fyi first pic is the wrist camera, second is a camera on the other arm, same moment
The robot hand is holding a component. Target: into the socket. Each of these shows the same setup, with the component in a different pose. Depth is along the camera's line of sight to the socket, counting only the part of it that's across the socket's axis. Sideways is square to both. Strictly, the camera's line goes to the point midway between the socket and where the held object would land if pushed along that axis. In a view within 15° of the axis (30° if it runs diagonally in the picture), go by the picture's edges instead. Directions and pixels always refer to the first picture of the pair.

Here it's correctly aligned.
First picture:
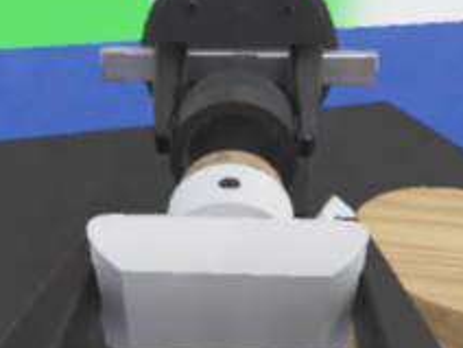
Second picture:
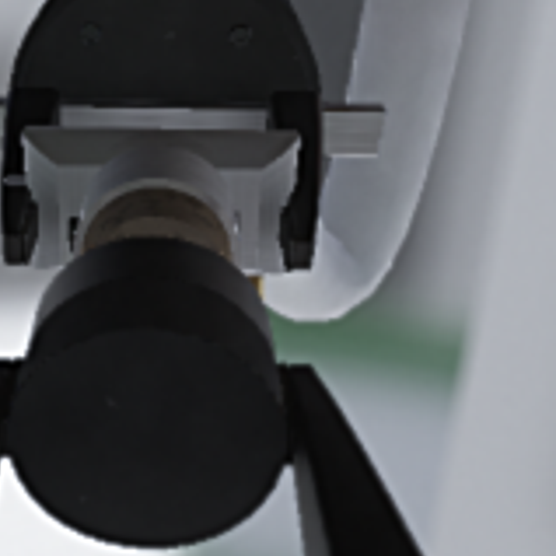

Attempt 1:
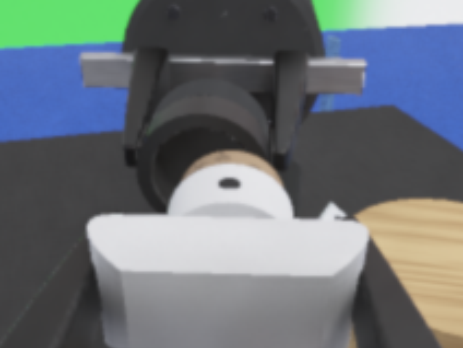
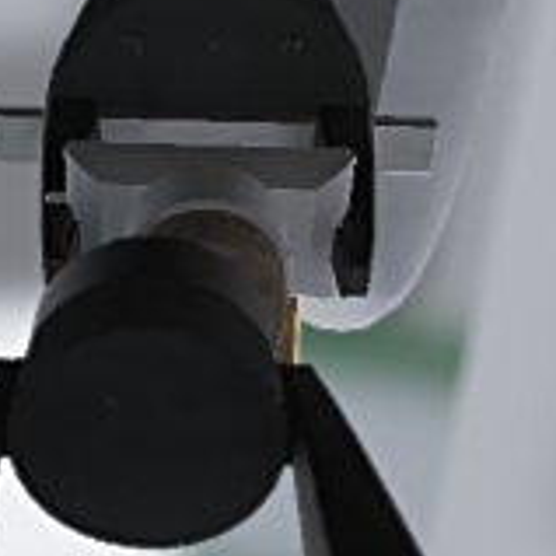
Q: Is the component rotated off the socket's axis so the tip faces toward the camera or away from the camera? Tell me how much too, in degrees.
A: 0°
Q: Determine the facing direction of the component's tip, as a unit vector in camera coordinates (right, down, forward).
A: [0.04, -0.55, 0.83]

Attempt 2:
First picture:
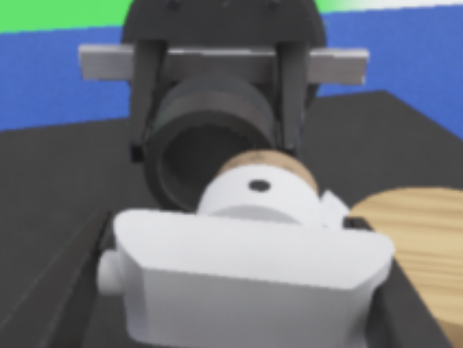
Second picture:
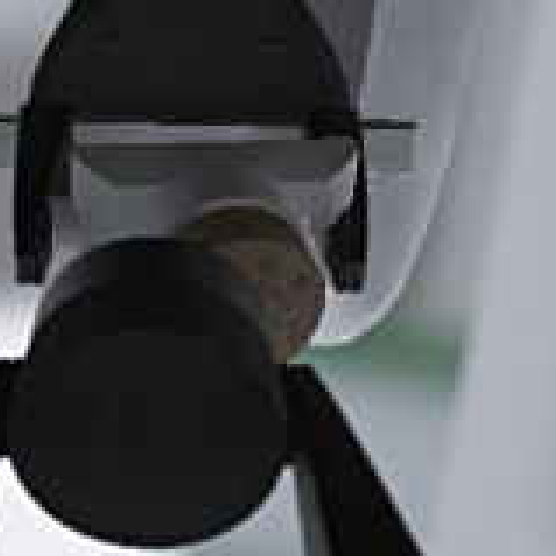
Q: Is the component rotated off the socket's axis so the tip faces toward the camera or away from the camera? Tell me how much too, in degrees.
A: 0°
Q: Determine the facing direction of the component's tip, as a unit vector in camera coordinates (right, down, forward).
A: [0.16, -0.57, 0.80]

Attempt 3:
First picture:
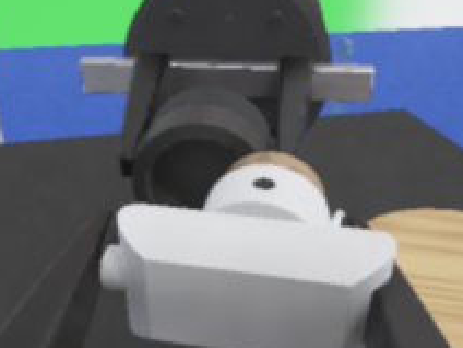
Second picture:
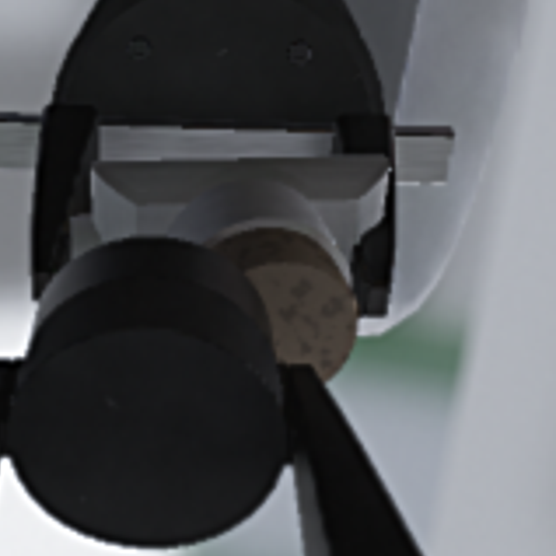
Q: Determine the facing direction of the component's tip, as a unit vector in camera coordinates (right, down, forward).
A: [0.20, -0.54, 0.82]

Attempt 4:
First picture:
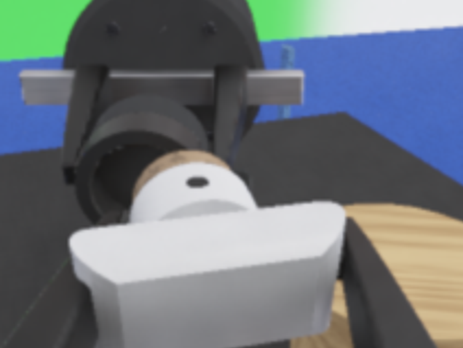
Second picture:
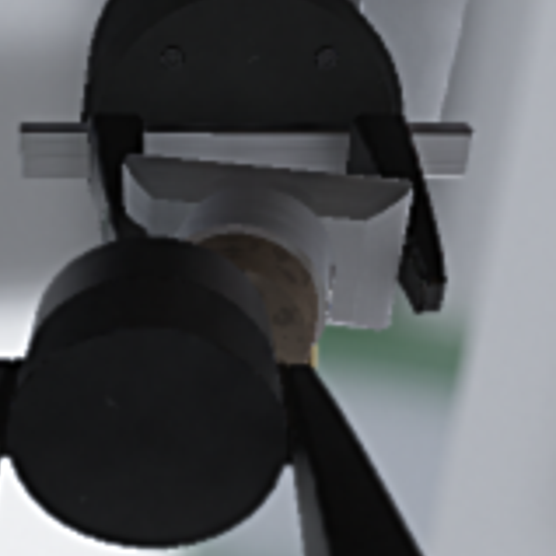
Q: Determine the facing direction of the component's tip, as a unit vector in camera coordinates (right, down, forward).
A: [-0.22, -0.54, 0.81]

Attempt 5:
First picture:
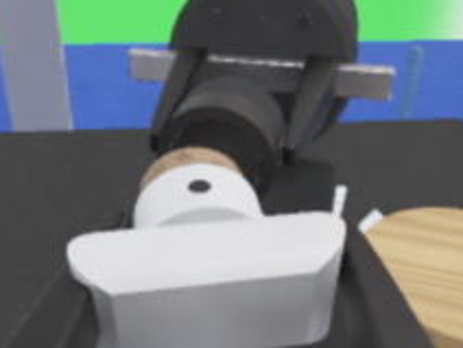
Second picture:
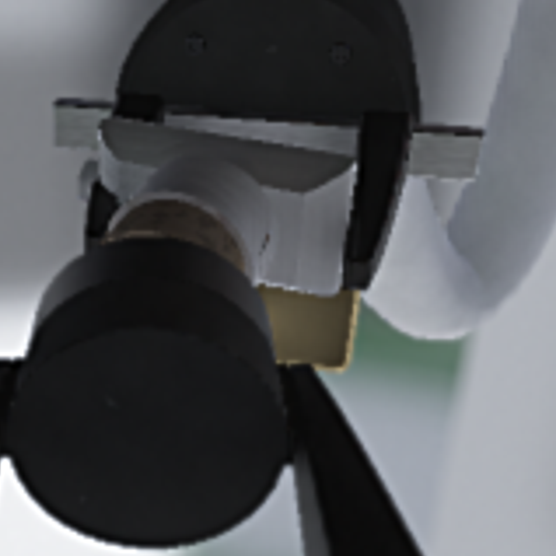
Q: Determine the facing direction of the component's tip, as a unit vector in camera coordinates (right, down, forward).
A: [-0.16, -0.61, 0.78]
